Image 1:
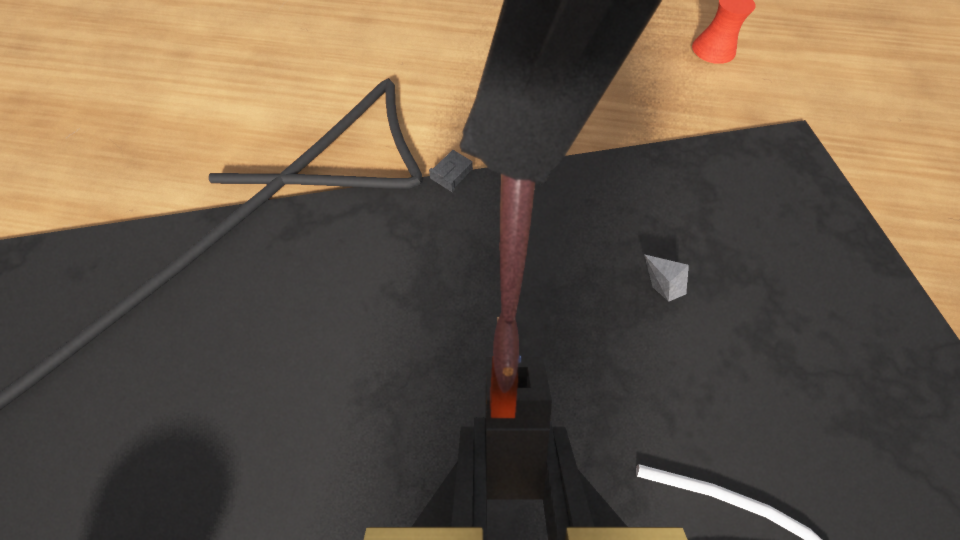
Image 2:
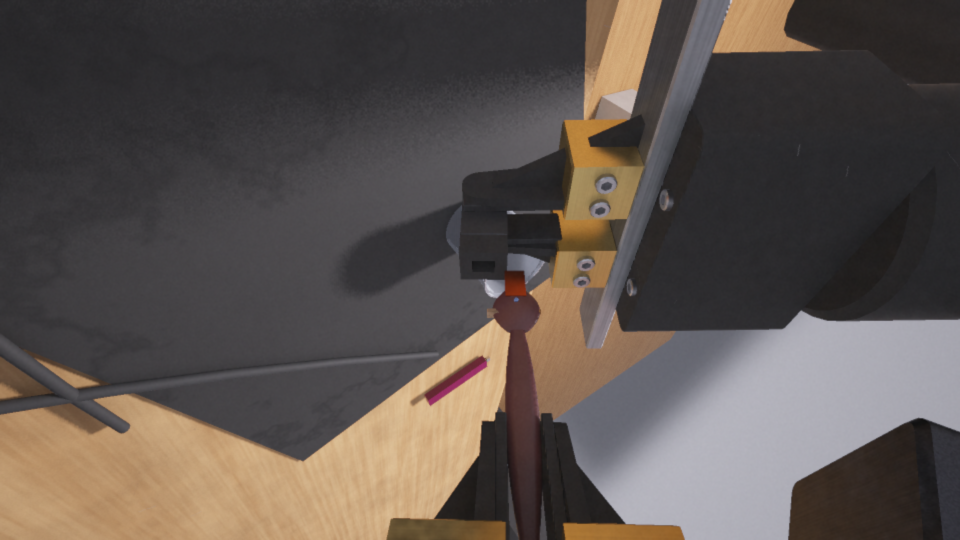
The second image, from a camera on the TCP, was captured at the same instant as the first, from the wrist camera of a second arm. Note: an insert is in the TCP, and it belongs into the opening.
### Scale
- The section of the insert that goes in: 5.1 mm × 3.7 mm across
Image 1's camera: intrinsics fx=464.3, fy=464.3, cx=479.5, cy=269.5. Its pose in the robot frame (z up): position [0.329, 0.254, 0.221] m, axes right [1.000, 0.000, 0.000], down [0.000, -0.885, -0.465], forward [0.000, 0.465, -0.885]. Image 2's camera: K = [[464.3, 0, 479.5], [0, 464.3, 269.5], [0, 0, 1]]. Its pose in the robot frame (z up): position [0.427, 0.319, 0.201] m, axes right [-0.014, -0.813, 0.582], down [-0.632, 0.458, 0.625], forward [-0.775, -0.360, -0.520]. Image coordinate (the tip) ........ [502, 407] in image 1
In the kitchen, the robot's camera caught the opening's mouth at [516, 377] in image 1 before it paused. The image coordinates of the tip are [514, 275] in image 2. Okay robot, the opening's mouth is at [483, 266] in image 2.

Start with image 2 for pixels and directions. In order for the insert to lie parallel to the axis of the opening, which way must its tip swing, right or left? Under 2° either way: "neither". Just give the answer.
neither
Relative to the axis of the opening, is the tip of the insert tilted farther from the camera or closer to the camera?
Farther
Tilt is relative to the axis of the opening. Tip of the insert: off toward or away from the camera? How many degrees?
Away, 2°
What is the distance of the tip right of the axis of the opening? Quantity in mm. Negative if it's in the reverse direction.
7.9
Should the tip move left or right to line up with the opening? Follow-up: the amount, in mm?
7.9 mm left
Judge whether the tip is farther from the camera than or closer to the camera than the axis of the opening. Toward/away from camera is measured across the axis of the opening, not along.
Farther
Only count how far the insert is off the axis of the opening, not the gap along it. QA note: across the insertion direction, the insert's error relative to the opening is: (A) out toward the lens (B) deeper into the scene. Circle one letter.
B
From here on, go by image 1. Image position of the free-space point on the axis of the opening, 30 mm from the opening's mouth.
[523, 216]
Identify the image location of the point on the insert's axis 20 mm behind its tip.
[509, 300]
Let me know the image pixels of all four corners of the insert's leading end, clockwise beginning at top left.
[490, 396], [512, 396], [514, 418], [490, 418]
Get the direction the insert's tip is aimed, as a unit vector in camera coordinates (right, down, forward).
[-0.03, 0.90, 0.44]
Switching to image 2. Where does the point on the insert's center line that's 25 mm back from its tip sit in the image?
[519, 359]
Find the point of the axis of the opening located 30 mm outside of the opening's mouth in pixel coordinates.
[480, 373]
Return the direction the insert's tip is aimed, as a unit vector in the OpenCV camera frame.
[0.00, -0.75, 0.66]
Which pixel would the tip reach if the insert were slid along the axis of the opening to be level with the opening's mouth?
[514, 274]
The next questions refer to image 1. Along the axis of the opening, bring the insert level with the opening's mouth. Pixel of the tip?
[502, 408]
